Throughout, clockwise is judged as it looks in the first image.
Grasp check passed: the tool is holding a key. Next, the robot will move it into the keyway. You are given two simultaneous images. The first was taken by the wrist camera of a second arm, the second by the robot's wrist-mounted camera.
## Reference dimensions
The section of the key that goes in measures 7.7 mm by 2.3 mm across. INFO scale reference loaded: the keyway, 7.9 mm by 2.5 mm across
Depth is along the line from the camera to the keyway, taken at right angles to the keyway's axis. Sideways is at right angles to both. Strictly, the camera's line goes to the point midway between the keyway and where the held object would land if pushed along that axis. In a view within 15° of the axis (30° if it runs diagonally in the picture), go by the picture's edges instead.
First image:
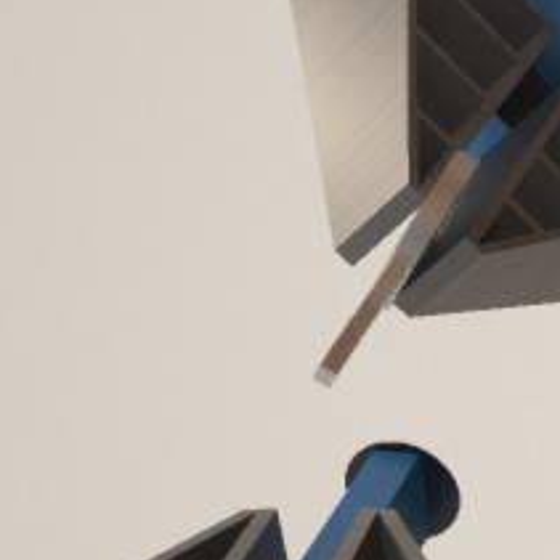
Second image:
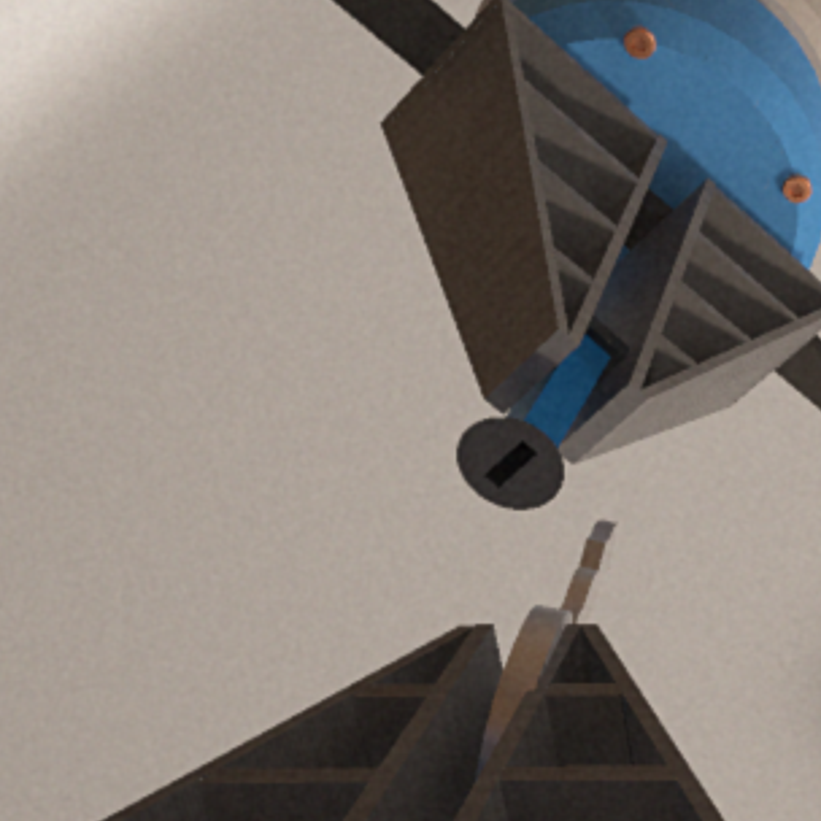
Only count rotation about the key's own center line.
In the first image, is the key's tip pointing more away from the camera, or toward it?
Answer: Toward
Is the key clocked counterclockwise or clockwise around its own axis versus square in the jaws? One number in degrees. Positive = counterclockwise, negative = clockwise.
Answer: 15
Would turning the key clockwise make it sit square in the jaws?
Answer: Yes
